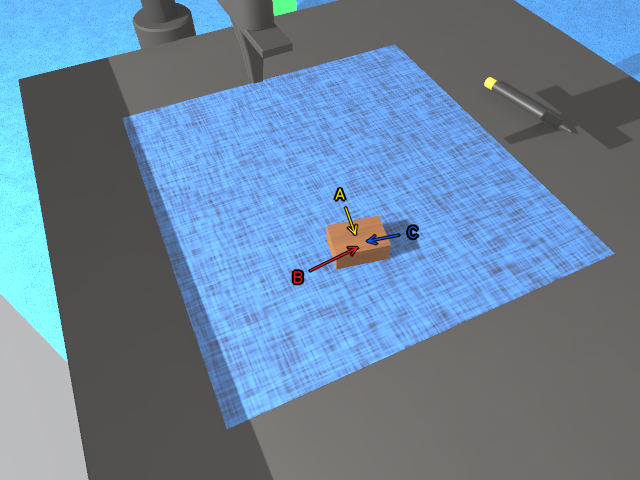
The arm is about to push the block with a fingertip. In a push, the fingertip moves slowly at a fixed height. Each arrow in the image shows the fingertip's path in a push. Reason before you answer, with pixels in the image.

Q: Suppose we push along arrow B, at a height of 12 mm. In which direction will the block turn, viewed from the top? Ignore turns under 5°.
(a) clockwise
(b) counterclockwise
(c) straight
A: Center of mass: [357, 242]
Path: [310, 270] to [357, 247]
Looking along the push, its line passes 6 mm right of the center of mass.
Pushing on the right turns it counterclockwise.
Answer: b
